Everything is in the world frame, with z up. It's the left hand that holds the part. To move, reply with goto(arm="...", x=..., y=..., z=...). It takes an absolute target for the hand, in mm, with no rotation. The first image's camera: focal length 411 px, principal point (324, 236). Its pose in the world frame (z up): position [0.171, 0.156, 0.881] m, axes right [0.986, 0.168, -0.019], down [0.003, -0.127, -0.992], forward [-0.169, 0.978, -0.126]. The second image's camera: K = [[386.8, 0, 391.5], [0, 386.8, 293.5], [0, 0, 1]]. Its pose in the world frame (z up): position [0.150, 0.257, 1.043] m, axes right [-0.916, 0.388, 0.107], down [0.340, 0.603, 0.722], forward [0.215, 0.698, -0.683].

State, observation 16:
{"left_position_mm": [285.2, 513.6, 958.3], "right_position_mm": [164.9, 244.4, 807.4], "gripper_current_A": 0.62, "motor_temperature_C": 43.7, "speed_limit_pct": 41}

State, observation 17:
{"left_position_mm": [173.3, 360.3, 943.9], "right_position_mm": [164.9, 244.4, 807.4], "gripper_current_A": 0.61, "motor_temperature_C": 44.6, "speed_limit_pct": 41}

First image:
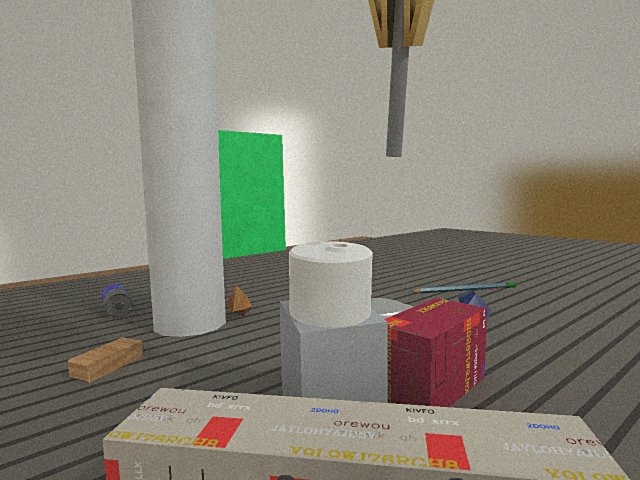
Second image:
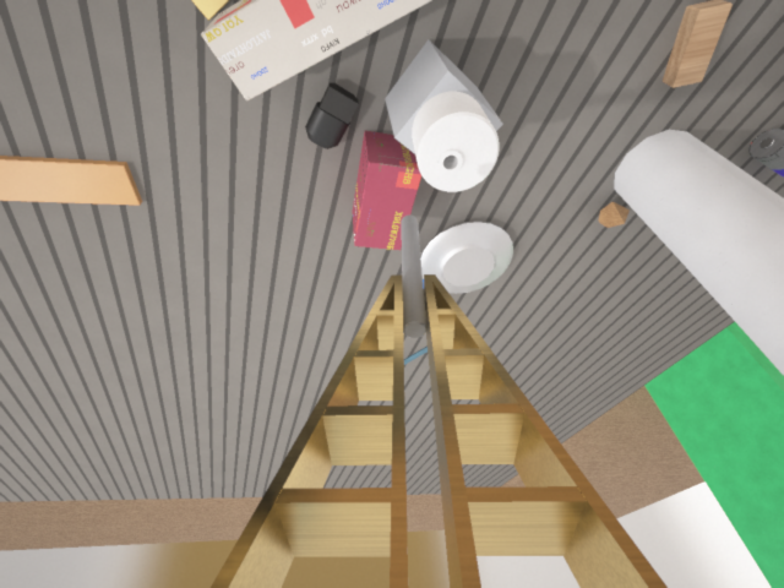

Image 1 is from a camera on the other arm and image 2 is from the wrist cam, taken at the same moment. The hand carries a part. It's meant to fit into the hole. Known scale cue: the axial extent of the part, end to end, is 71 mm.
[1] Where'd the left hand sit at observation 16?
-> [285.2, 513.6, 958.3]
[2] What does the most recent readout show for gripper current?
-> 0.61 A
